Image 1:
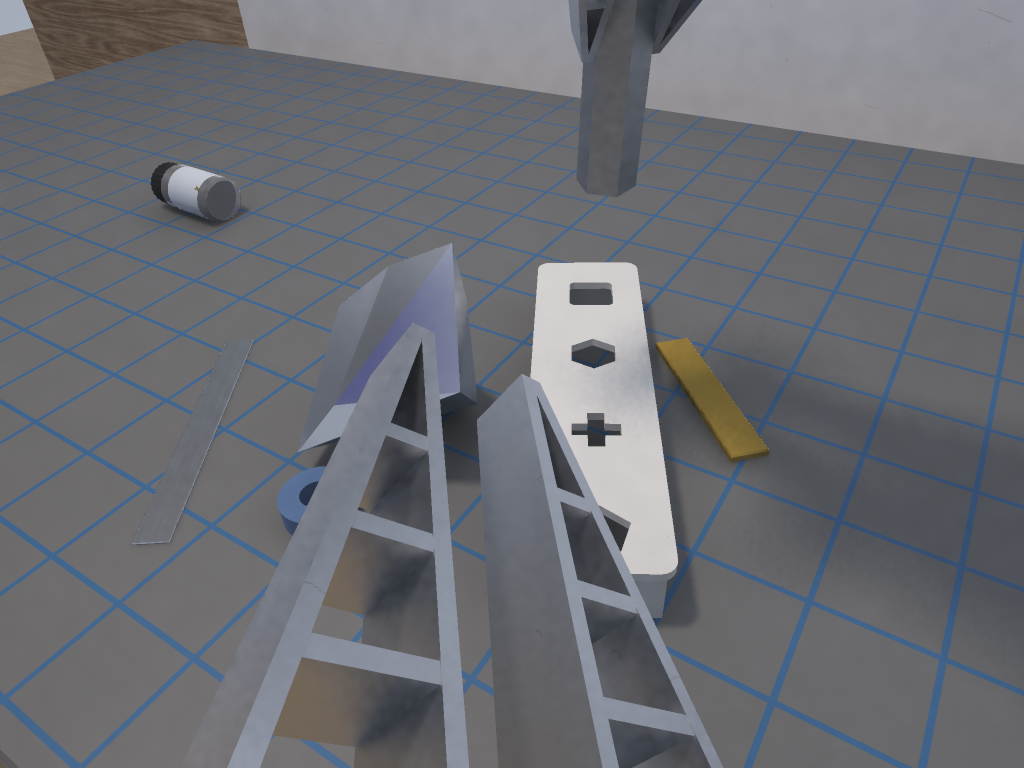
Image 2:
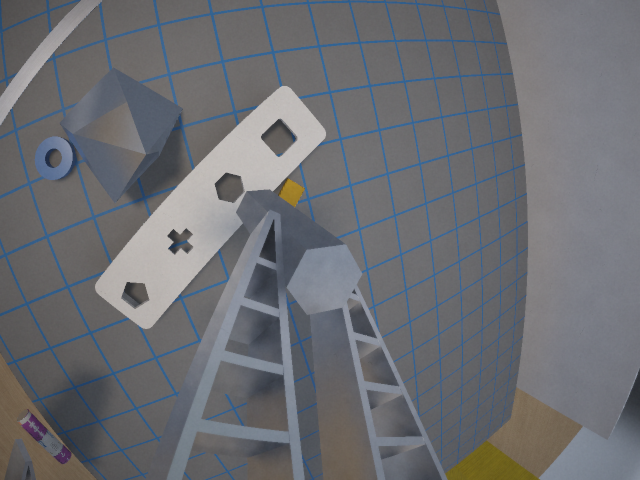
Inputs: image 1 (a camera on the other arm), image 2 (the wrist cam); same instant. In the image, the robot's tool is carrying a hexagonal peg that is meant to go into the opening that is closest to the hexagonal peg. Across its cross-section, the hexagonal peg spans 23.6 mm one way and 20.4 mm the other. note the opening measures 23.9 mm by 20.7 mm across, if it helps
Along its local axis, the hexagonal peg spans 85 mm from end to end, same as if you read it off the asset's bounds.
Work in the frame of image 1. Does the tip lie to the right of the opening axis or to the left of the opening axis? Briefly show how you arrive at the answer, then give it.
Tip at (605, 182), opening at (593, 353)
Gap along the axis ≈ 86.8 mm
Pushed straight in, it lands at (598, 359)
Its miss has a component of 5.6 px to the right
Scale that way ≈ 2.14 px/mm
Offset = 5.6 / 2.14 = 2.6 mm
Answer: right

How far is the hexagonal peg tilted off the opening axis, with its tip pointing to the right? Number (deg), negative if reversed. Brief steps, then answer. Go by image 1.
Tip at (605, 182)
50 mm back along its center line: (617, 51)
If it were straight, that would be at (611, 46)
The difference has a component of 6.3 px to the right
At about 2.89 px/mm, that's 6.3 / 2.89 = 2.2 mm
Its tail end leans asin(2.2 / 50) = 3° that way, so its tip points to the left
Answer: -3

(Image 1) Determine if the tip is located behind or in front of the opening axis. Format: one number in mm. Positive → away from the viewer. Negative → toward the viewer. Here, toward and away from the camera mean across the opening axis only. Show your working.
Tip at (605, 182), opening at (593, 353)
Gap along the axis ≈ 86.8 mm
Pushed straight in, it lands at (598, 359)
Its miss has a component of 6.2 px toward the viewer
Scale that way ≈ 1.26 px/mm
Offset = 6.2 / 1.26 = 4.9 mm
Answer: -4.9

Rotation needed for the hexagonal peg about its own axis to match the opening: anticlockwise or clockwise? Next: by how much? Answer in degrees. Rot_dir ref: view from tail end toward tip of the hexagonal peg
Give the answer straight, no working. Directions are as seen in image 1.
clockwise, 19 degrees

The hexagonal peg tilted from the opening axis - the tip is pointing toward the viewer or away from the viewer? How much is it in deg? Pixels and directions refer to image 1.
away, 6 degrees

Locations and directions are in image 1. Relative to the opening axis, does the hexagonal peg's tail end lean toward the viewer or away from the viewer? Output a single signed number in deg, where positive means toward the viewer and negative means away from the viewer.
6
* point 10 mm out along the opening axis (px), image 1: (593, 335)
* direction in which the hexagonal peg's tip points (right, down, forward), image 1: [0.01, 0.71, 0.70]
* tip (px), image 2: (258, 210)
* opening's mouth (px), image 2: (229, 187)
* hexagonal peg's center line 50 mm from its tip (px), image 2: (288, 241)
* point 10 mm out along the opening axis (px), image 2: (232, 188)
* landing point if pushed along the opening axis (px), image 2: (227, 194)
